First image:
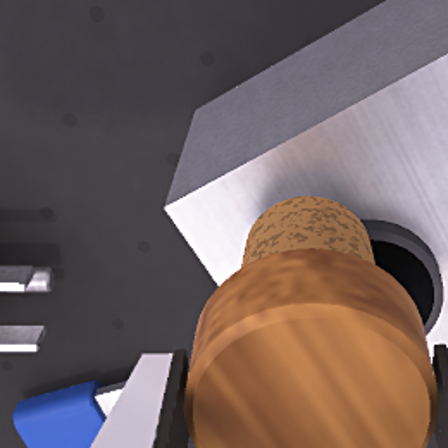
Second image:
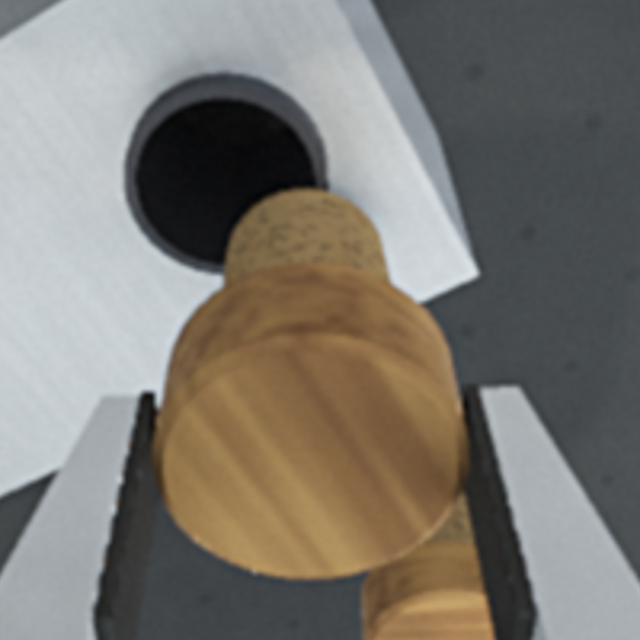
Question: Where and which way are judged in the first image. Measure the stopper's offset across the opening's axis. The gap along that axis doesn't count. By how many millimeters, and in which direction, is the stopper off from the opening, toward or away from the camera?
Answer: 9.0 mm toward the camera
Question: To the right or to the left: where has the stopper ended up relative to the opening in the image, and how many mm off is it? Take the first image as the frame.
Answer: To the left, 7.7 mm
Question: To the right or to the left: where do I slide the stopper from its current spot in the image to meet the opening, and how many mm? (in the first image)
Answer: To the right, 7.7 mm
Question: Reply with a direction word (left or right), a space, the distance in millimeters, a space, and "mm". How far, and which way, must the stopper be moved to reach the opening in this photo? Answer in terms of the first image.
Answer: right 7.7 mm
